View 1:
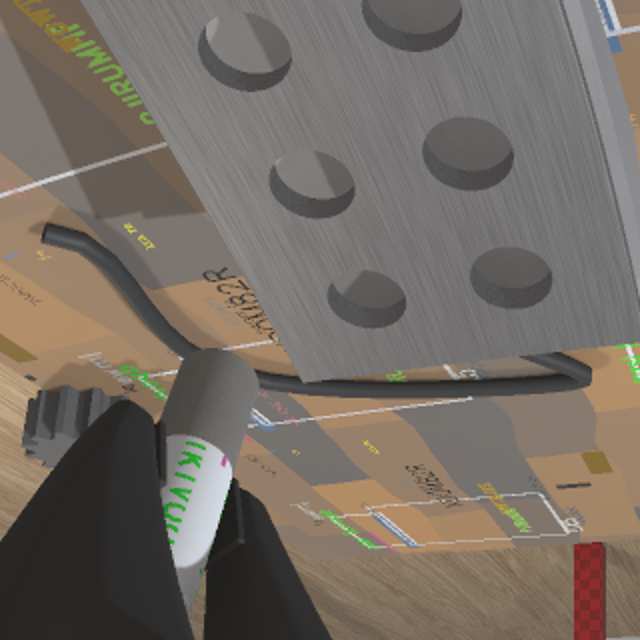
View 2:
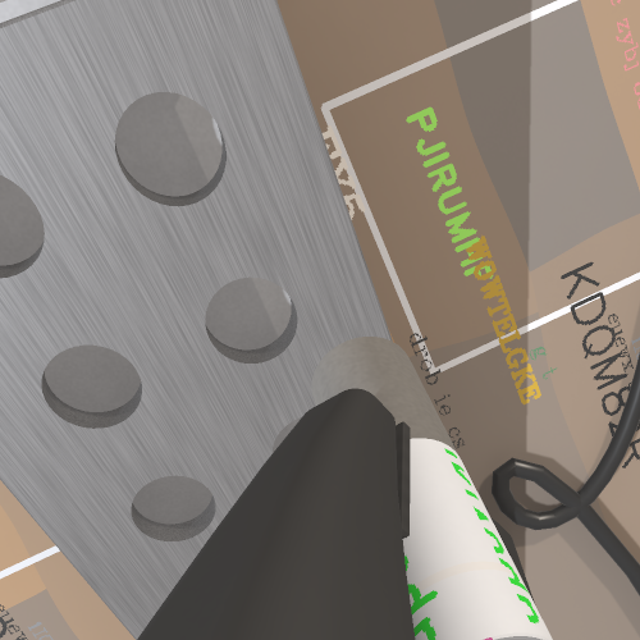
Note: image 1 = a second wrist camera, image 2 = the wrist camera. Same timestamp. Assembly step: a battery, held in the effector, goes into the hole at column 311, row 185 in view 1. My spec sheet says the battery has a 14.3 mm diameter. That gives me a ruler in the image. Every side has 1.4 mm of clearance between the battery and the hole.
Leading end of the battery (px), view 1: (219, 378)
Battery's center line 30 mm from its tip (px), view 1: (176, 502)
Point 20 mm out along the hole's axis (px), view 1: (294, 252)
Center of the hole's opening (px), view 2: (252, 322)
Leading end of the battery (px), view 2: (362, 380)
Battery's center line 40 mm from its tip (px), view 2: (454, 602)
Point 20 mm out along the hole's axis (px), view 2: (269, 368)
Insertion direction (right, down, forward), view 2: [-0.31, -0.56, 0.77]
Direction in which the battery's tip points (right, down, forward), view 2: [-0.28, -0.67, 0.69]
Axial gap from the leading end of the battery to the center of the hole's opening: 44.5 mm
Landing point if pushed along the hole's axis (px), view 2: (301, 272)
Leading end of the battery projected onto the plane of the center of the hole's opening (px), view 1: (267, 216)

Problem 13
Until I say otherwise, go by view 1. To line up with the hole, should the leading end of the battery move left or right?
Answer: Right

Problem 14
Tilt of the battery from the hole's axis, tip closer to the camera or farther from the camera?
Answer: Farther

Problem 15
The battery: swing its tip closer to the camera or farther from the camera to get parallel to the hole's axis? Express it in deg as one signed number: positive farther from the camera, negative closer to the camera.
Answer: -8

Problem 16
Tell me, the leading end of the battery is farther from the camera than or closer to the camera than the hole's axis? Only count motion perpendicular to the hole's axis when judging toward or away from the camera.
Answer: Farther
